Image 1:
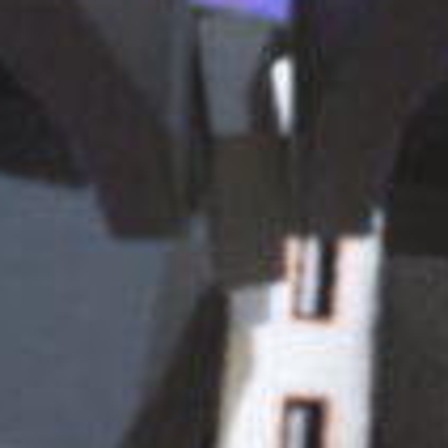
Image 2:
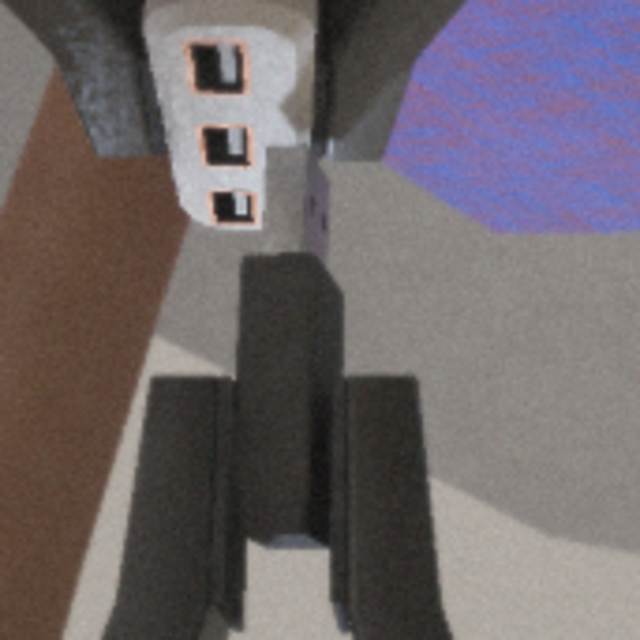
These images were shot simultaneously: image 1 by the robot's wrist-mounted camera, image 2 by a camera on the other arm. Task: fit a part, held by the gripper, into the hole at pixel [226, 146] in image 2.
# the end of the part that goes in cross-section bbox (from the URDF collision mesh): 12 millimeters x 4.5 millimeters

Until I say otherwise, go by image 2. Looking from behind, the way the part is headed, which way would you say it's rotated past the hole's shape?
Counterclockwise.

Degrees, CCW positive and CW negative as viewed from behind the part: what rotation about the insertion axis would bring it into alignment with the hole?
-13°

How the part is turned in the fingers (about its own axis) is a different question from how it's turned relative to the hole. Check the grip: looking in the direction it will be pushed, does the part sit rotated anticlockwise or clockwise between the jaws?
It sits rotated anticlockwise between the jaws.

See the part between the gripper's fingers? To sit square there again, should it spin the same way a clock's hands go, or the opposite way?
It should spin the same way as a clock's hands, by 8°.

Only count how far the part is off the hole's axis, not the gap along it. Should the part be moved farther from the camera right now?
Yes

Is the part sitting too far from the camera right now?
No
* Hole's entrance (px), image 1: (316, 273)
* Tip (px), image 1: (244, 282)
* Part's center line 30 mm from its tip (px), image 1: (241, 126)
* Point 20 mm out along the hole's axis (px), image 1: (318, 175)
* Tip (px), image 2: (299, 163)
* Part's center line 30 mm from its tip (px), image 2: (288, 450)
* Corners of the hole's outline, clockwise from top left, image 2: (201, 126), (247, 127), (250, 166), (207, 165)
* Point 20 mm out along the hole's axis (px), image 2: (219, 328)
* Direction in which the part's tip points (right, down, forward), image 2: [0.04, -0.94, 0.33]
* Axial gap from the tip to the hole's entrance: 2.9 mm
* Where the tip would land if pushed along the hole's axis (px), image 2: (299, 137)
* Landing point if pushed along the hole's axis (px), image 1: (245, 295)

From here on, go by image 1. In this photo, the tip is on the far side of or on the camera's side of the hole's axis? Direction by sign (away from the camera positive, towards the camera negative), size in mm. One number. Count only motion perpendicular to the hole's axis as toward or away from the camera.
-2.7

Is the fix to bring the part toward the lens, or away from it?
Away from the lens, 2.7 mm.
